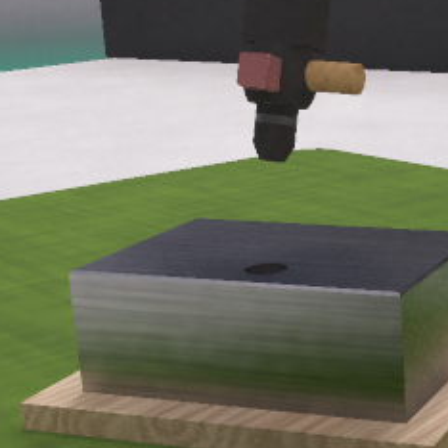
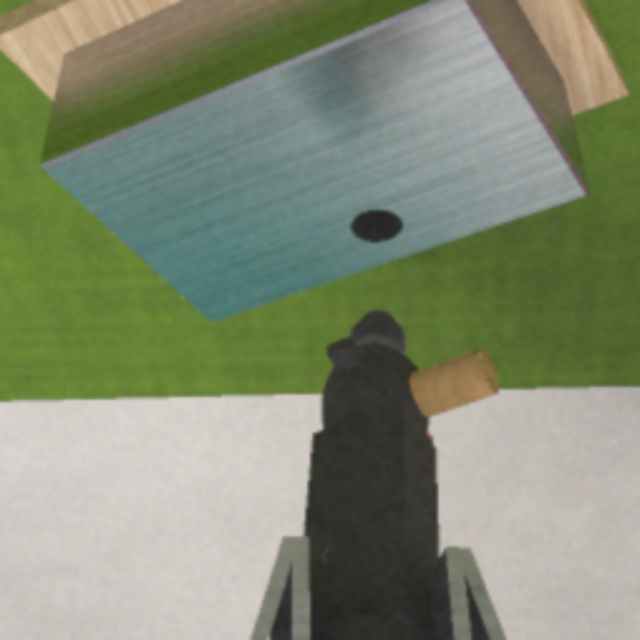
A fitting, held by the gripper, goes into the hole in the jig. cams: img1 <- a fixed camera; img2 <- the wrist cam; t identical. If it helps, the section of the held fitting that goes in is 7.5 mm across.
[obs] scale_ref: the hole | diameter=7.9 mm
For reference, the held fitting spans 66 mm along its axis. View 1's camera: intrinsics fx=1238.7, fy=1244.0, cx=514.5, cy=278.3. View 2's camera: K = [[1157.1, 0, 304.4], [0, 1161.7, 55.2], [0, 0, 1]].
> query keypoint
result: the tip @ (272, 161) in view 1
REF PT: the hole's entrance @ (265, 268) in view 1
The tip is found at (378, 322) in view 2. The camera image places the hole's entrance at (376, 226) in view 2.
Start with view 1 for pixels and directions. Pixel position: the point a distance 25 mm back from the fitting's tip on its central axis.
(286, 22)
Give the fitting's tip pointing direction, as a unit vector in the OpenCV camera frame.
[-0.11, 0.99, 0.04]
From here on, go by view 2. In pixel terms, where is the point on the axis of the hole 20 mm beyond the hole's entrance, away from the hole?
(383, 342)
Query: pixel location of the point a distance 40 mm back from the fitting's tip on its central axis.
(370, 582)
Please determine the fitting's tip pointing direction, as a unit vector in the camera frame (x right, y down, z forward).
[0.08, -0.48, 0.88]
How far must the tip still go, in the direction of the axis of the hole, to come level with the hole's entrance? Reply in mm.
19.2 mm
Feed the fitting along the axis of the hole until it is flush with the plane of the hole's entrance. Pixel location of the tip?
(372, 211)
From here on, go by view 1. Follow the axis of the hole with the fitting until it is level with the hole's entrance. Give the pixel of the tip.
(279, 264)
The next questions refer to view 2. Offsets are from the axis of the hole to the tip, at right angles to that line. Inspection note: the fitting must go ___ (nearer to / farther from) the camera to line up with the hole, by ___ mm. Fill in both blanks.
Farther from, 3.6 mm
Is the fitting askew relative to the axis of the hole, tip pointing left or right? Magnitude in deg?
Right, 3°
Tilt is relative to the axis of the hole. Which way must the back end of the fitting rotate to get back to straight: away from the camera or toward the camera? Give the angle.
Away from the camera, 15°
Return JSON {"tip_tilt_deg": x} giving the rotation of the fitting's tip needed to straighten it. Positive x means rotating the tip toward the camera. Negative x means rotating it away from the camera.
{"tip_tilt_deg": 15}
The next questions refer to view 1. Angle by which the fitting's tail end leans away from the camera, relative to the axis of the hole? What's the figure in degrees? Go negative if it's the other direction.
11
